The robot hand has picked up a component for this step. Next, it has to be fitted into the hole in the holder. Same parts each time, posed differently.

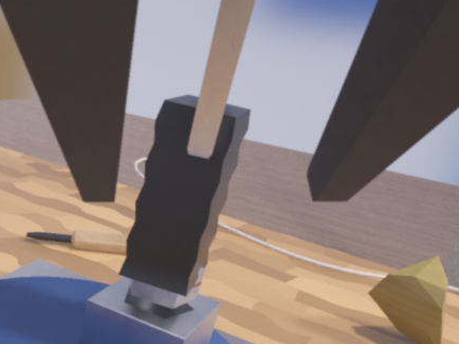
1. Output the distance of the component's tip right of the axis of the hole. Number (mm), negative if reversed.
0.0
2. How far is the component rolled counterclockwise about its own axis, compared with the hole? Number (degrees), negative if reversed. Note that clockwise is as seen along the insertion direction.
+9
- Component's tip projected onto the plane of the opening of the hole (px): (156, 300)

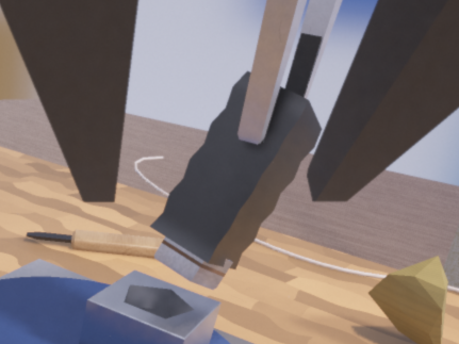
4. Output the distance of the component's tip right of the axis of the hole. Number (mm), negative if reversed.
+6.0
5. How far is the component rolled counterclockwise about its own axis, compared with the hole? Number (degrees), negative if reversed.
-5
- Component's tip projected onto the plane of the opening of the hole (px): (173, 301)

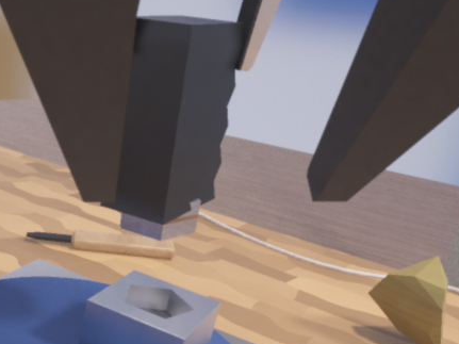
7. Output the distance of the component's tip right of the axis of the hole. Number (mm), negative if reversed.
-6.8
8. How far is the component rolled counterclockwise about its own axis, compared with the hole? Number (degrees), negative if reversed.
-5
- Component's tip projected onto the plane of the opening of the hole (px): (139, 294)

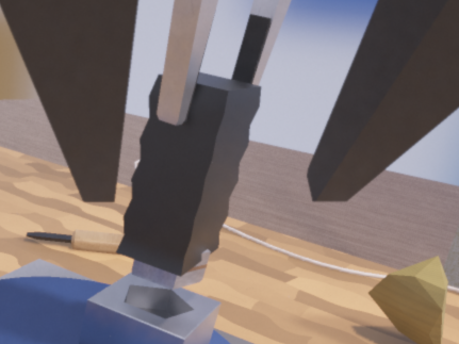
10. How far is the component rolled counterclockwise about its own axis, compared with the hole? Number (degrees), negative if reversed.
0
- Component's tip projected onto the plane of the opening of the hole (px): (157, 300)

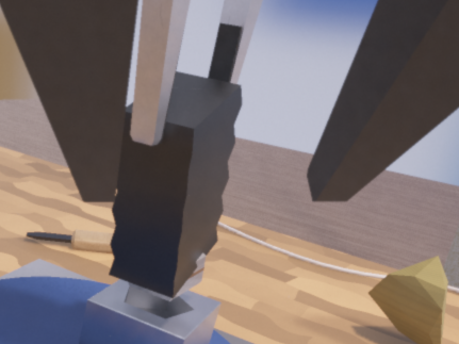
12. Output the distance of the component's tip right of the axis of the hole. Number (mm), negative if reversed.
0.0
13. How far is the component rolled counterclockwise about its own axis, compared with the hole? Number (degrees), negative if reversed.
0
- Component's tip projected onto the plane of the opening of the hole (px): (157, 300)

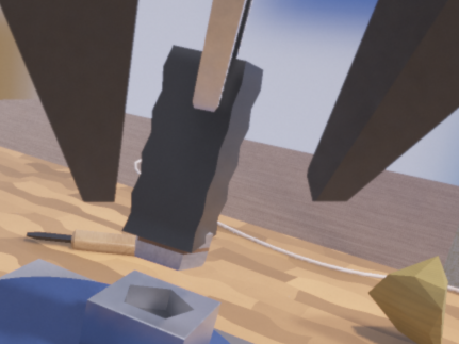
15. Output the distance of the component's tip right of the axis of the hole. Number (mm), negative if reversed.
-1.0
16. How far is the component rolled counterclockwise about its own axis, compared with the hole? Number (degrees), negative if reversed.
+5
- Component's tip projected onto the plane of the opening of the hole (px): (153, 302)

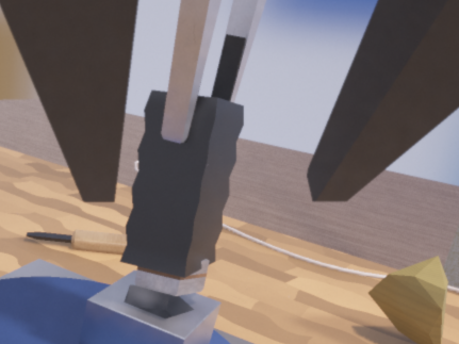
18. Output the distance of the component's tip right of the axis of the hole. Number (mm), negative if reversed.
+1.8
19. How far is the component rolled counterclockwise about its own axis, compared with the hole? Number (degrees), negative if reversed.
+1
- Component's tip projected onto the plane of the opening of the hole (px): (163, 295)
